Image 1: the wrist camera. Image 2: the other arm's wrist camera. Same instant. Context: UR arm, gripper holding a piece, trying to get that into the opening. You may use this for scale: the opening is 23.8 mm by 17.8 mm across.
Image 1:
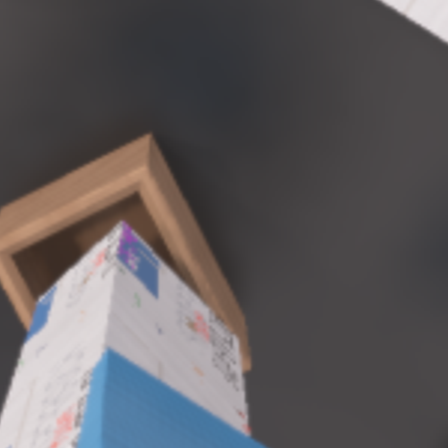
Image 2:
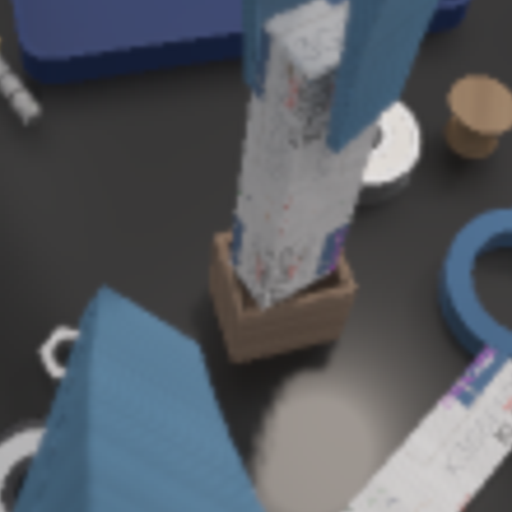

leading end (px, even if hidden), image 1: (138, 317)
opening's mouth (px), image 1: (117, 309)
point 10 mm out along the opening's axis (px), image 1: (114, 329)
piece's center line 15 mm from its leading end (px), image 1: (135, 350)
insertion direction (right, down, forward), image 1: [0.02, -0.27, 0.96]
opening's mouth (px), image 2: (285, 262)
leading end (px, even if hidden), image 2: (281, 267)
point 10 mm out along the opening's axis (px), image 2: (290, 240)
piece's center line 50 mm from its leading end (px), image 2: (310, 140)
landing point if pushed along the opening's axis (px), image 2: (280, 271)
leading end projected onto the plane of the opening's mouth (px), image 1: (138, 314)
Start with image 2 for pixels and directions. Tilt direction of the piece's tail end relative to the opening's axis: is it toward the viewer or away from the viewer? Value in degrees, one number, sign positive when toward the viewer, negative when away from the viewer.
0
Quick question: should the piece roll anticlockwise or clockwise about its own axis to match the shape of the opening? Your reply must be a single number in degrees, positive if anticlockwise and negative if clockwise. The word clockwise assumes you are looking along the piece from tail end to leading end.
-17
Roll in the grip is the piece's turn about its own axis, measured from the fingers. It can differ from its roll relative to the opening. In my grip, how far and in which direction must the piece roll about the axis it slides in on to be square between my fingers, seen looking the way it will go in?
12° counterclockwise
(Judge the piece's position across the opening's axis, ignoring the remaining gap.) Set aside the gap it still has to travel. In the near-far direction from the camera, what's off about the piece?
It's too near the camera.
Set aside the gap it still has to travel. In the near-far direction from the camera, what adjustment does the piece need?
Move it farther from the camera.
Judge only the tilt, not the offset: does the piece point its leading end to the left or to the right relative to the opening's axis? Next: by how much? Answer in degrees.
0°
